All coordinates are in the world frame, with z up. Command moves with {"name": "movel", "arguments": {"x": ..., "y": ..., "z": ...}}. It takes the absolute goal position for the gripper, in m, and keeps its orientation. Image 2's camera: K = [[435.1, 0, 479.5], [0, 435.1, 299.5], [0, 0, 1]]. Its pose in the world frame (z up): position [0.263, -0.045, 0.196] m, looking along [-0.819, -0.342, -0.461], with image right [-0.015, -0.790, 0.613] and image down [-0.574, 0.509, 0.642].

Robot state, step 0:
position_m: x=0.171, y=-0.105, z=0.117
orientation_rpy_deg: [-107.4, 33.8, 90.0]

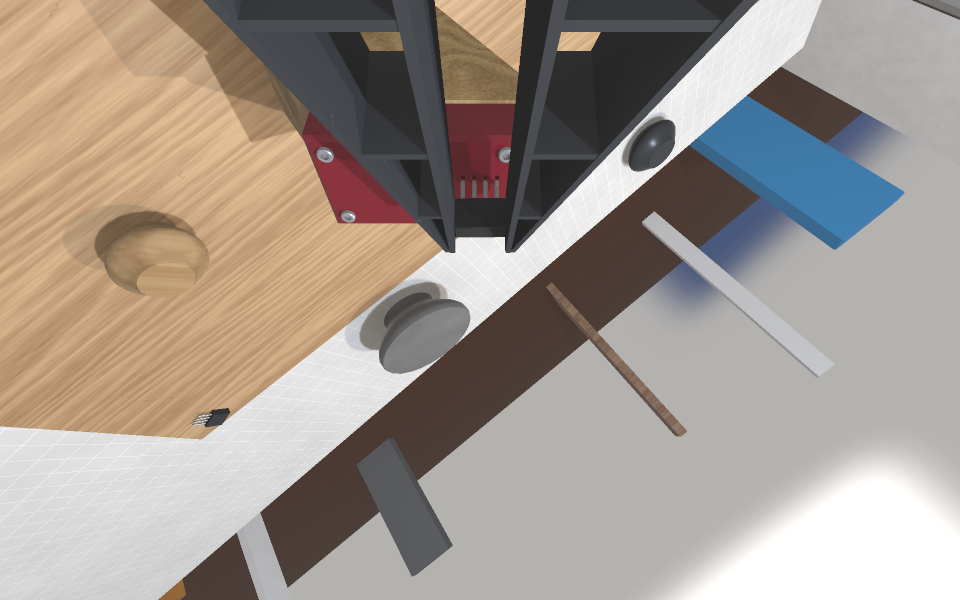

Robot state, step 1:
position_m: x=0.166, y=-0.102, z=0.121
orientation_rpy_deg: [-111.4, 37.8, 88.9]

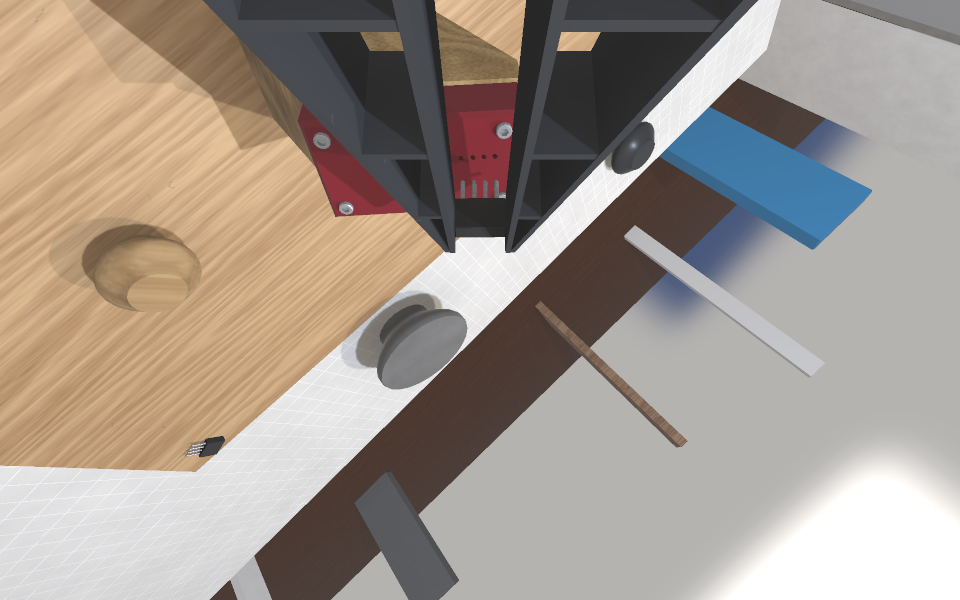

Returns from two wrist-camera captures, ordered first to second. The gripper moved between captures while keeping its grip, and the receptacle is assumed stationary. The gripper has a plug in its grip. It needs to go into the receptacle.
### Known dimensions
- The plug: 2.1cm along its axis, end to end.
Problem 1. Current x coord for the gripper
0.166
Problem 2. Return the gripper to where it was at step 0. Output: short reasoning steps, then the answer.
Now at x=0.166, y=-0.102, z=0.121
Move by x=0.005, y=-0.003, z=-0.004
x: 0.166 + 0.005 = 0.171
y: -0.102 - 0.003 = -0.105
z: 0.121 - 0.004 = 0.117
Final answer: {"name": "movel", "arguments": {"x": 0.171, "y": -0.105, "z": 0.117}}
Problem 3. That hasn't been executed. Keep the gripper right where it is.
{"name": "movel", "arguments": {"x": 0.166, "y": -0.102, "z": 0.121}}
